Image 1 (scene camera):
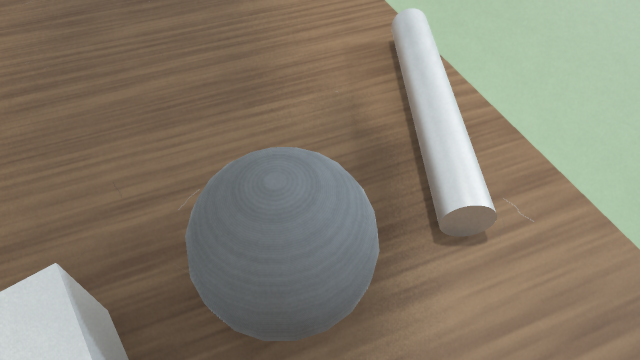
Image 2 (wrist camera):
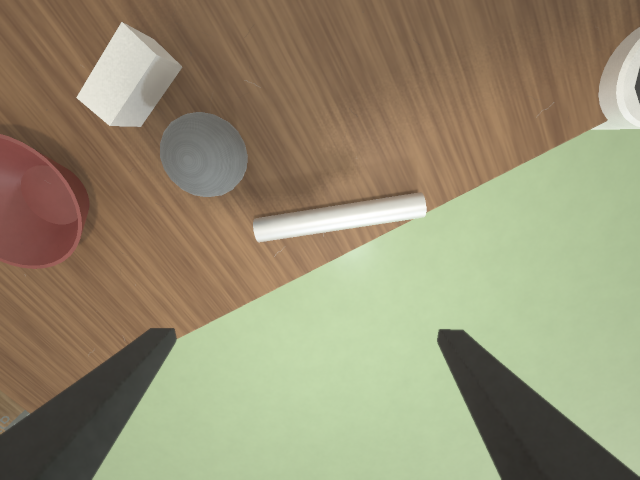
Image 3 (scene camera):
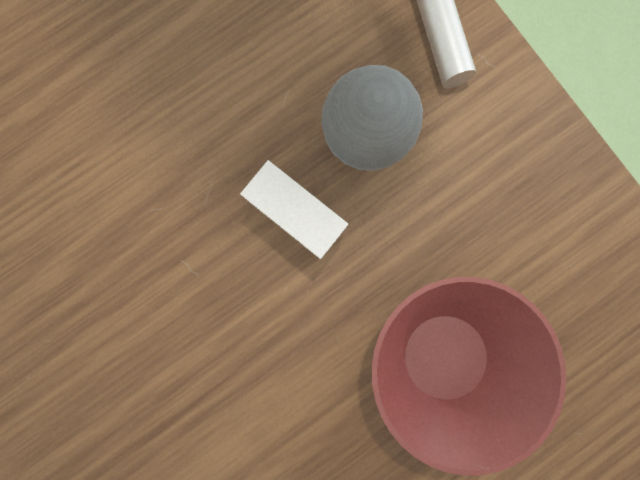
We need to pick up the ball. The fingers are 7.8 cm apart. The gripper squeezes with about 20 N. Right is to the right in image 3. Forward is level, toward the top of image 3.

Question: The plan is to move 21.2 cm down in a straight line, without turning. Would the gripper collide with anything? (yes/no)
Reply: no
